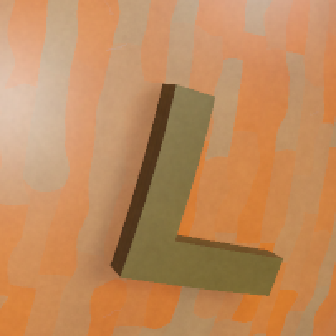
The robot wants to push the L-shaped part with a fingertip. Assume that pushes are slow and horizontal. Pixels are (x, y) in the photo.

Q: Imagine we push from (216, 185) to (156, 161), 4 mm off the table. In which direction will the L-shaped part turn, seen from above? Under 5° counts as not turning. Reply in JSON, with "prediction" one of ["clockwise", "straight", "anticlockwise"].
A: {"prediction": "anticlockwise"}
